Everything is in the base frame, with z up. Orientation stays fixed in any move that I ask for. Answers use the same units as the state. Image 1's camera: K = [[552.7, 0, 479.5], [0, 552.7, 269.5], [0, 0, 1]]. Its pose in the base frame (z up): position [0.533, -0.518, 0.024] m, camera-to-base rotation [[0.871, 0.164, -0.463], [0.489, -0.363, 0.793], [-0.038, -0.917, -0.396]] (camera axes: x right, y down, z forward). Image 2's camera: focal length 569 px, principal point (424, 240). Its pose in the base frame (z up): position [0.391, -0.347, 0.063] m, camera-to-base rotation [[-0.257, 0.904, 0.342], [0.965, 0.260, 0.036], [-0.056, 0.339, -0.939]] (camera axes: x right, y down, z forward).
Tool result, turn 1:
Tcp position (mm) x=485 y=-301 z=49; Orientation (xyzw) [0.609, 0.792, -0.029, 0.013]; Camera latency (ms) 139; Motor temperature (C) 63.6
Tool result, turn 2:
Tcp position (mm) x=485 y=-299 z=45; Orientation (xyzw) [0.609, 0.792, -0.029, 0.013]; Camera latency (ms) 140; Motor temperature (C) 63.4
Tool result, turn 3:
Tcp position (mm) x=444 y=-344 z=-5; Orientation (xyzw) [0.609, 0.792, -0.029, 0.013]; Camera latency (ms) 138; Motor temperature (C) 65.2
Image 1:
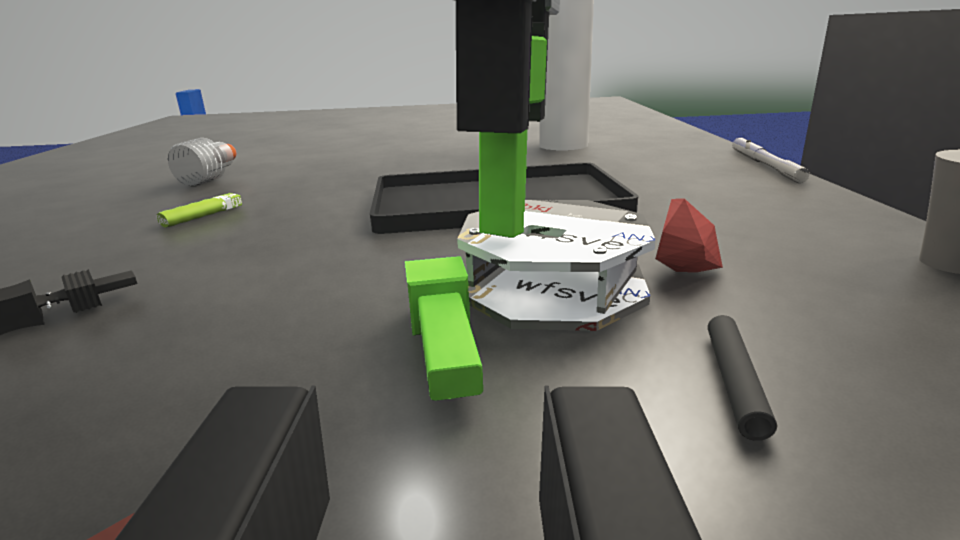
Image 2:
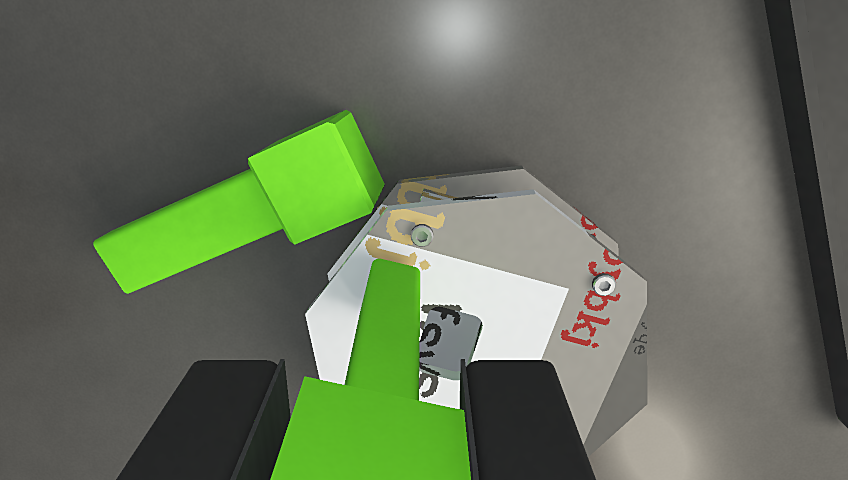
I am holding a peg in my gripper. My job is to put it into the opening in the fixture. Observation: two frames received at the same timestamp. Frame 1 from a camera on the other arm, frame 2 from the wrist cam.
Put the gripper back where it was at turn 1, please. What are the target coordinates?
x=485 y=-301 z=49

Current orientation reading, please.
[0.609, 0.792, -0.029, 0.013]
